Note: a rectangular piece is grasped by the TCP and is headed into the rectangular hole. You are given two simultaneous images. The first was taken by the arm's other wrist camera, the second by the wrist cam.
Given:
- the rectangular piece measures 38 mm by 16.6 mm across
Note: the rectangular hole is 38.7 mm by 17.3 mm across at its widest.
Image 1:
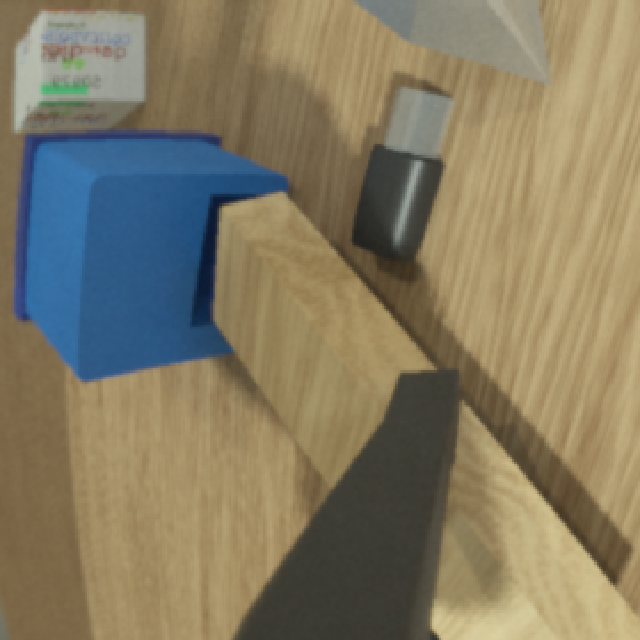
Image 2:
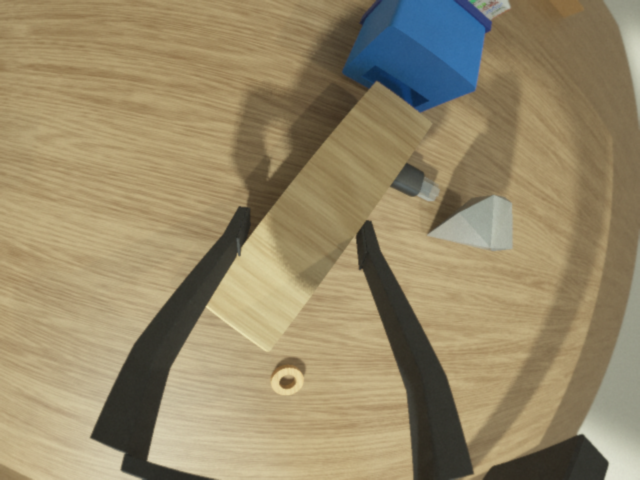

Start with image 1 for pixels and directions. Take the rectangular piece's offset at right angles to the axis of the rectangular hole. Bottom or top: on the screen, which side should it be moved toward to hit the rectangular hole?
bottom

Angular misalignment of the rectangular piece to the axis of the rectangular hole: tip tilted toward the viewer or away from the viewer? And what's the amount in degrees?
Toward, 8 degrees

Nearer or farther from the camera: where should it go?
farther

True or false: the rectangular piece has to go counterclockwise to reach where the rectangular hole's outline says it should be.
False.

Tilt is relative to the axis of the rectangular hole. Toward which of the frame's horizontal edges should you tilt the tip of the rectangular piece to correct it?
Toward the bottom edge

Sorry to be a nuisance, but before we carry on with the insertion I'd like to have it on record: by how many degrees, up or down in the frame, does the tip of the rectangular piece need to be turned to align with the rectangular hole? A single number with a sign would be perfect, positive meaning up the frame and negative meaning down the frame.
-15°

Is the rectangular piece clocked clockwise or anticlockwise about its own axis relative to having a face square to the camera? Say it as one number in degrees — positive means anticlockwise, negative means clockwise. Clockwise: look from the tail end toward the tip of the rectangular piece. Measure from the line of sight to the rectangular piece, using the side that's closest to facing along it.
-31
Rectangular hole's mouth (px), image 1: (225, 260)
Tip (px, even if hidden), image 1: (243, 255)
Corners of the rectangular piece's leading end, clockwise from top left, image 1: (223, 207), (275, 194), (260, 296), (215, 312)
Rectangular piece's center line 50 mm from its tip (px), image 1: (344, 387)
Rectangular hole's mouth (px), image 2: (395, 88)
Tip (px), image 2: (400, 107)
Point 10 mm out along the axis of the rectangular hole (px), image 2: (391, 101)
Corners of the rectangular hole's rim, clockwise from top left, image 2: (361, 76), (375, 65), (429, 100), (412, 108)
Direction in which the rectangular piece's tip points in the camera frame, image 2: [0.59, -0.80, 0.12]
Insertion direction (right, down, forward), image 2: [0.35, -0.94, 0.02]
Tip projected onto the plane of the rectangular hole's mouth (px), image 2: (406, 91)
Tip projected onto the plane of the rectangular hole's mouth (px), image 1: (221, 241)
